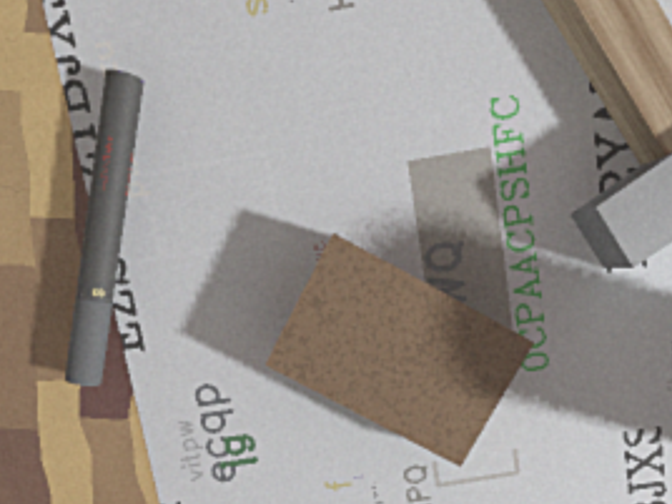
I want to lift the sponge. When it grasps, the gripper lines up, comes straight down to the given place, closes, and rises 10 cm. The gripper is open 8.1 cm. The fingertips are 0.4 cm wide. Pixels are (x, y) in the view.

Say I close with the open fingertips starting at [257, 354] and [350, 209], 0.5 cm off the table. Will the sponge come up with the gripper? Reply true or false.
false
